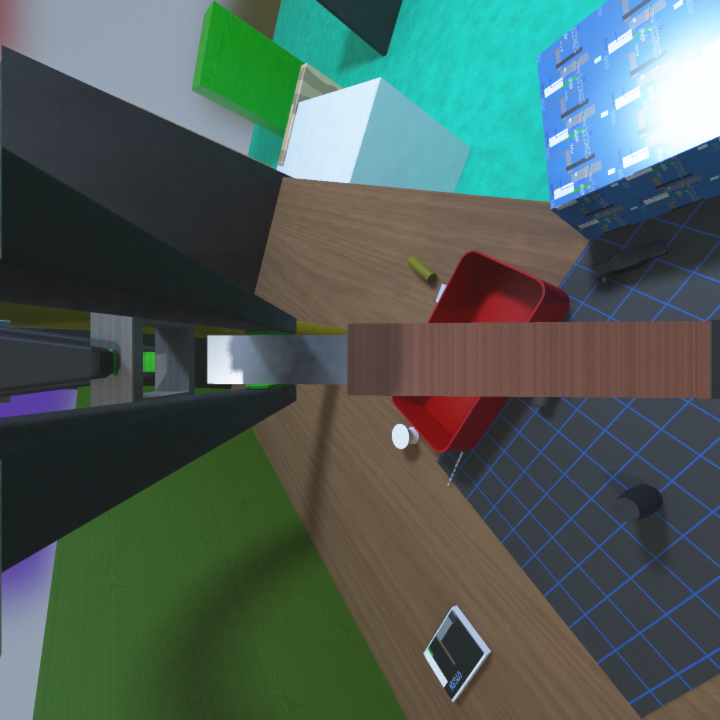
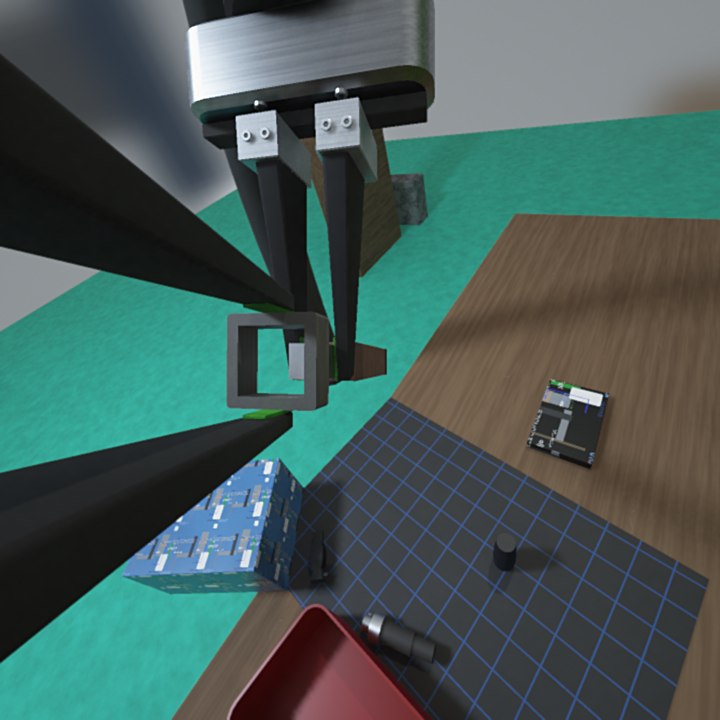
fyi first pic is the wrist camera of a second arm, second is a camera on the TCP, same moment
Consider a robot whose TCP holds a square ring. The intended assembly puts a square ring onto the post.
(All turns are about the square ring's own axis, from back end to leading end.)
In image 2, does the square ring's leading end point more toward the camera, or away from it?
Away
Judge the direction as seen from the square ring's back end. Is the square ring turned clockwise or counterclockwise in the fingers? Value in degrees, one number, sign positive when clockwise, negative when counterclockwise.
0.0
